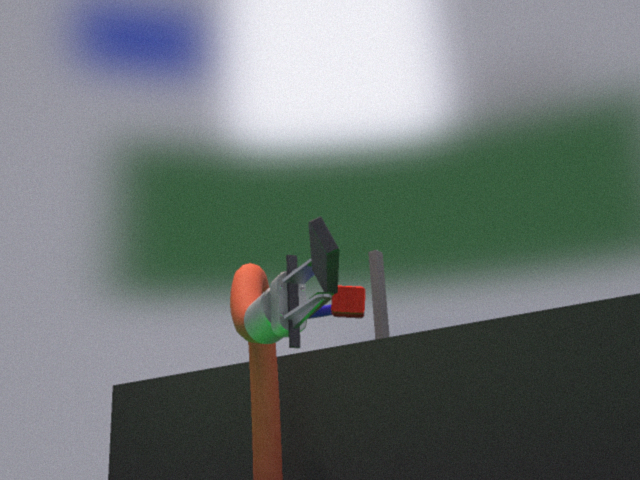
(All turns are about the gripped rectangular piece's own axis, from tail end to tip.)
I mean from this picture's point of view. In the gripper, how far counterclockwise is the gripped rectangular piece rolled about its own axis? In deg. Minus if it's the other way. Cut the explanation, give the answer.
24
